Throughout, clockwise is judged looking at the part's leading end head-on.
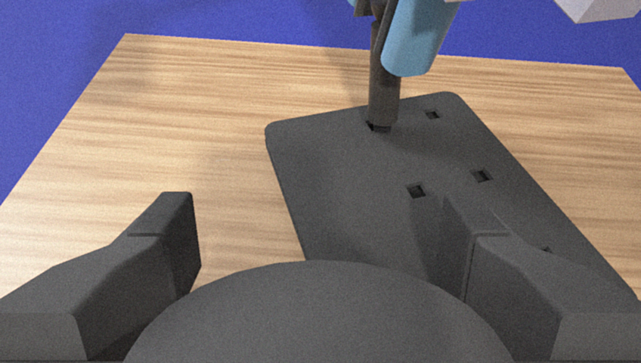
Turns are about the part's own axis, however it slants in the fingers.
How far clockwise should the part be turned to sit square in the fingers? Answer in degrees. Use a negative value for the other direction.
21
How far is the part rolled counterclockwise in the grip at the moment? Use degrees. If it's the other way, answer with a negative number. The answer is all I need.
21
